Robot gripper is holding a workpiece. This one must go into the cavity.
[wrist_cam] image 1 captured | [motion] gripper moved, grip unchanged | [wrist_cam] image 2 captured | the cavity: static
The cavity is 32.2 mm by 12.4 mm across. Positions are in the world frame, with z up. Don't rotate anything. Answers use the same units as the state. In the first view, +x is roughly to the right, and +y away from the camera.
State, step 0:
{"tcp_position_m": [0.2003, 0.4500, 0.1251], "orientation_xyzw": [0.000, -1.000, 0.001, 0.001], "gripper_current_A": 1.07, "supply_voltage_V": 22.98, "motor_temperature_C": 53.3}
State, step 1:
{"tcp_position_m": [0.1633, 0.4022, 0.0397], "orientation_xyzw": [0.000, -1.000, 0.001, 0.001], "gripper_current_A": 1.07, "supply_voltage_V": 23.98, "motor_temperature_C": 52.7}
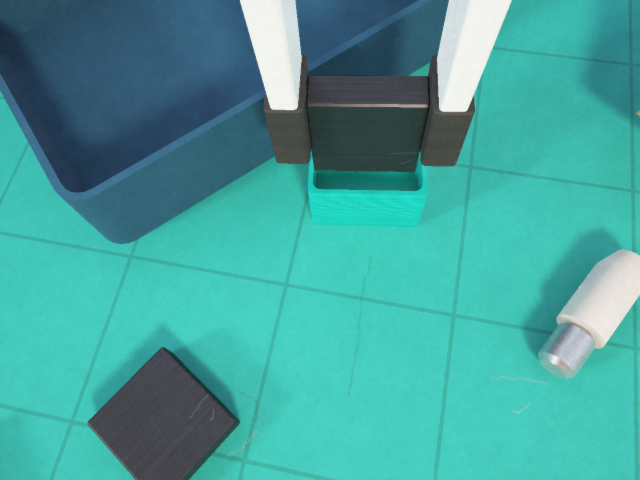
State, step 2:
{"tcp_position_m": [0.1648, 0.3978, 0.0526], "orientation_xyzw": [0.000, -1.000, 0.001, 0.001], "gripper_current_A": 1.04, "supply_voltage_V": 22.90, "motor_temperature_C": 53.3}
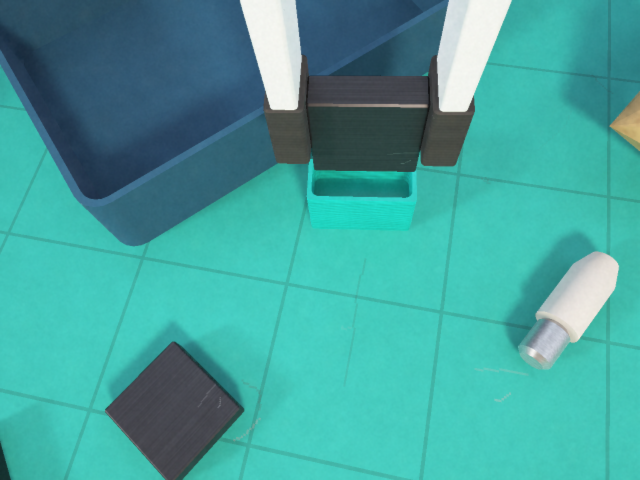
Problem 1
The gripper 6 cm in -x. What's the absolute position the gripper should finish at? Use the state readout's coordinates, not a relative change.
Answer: [0.1048, 0.3978, 0.0526]
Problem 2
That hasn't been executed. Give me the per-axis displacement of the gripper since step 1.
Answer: [0.0015, -0.0044, 0.0129]
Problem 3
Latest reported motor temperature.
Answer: 53.3 C
